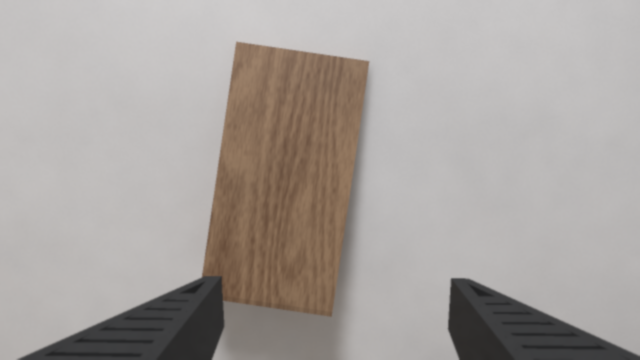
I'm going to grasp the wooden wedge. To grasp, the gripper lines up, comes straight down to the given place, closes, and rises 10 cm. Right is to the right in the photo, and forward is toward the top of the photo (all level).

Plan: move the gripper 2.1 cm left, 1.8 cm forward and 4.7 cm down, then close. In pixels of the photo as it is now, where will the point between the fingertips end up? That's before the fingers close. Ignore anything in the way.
(281, 202)

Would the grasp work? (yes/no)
yes
